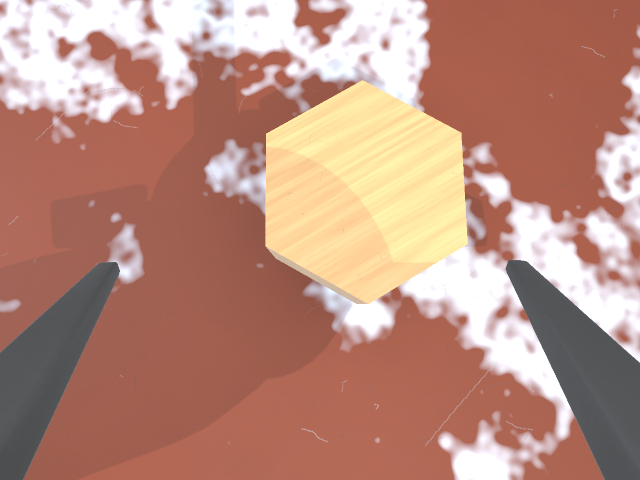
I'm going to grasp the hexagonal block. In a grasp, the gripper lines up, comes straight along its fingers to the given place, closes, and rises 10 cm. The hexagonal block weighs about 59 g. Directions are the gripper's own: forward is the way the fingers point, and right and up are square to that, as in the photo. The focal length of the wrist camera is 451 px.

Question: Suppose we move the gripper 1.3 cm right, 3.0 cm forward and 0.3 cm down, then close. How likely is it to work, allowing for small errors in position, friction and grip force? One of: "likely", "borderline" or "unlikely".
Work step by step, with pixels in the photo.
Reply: Open fingertips: (193, 212) and (511, 211)
Their height above the table: 1.7 cm
Way in: clear.
The fingers overlap it by 2.7 cm from their tips.
Width at the pads: 5.6 cm
Once gripped, the pads press on it head-on.
Weight: about 59 g
Center of mass: (359, 201)
The pads can hold that.
Answer: likely

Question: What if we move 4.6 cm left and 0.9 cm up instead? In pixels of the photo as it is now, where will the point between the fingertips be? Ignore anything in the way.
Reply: (131, 240)

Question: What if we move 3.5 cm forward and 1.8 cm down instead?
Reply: (313, 240)

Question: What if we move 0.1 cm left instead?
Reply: (309, 266)

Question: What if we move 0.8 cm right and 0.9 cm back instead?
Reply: (345, 288)

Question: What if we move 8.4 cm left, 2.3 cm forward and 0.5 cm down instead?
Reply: (42, 230)

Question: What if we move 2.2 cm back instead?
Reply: (314, 328)
